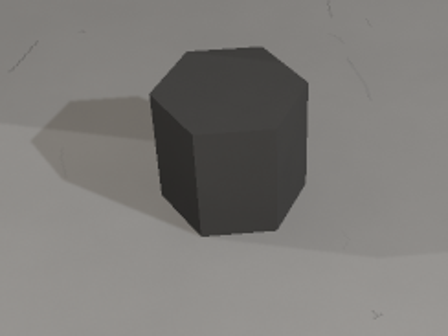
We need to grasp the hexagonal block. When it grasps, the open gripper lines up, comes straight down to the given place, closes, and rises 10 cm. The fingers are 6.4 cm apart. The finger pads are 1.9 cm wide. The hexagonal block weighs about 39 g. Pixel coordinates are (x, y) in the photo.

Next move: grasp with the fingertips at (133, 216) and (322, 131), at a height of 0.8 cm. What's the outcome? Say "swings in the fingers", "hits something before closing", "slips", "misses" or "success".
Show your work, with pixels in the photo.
Way in: clear.
The fingers overlap it by 2.9 cm from their tips.
Width at the pads: 3.6 cm
Once gripped, the pads press on it head-on.
Weight: about 39 g
Center of mass: (231, 141), 0.1 cm horizontally from the middle of where it's gripped
The pads can hold that.
Answer: success
